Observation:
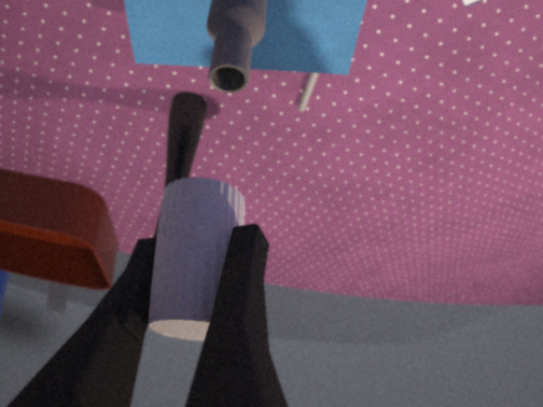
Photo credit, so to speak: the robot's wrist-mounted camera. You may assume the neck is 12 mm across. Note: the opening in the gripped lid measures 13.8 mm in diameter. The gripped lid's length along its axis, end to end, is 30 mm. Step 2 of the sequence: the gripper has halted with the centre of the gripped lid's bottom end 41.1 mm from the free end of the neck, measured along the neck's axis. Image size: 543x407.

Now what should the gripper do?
Shift the gripped lid 2.9 mm right and 2.7 mm away from the camera. Then slide it straight on.

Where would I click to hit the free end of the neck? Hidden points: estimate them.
(228, 79)

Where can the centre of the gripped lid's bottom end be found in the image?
(203, 199)

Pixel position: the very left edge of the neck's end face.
(208, 76)

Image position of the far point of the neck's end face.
(226, 93)

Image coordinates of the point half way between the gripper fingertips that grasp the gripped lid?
(200, 242)

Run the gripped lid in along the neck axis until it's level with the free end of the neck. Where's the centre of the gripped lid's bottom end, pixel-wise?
(219, 71)
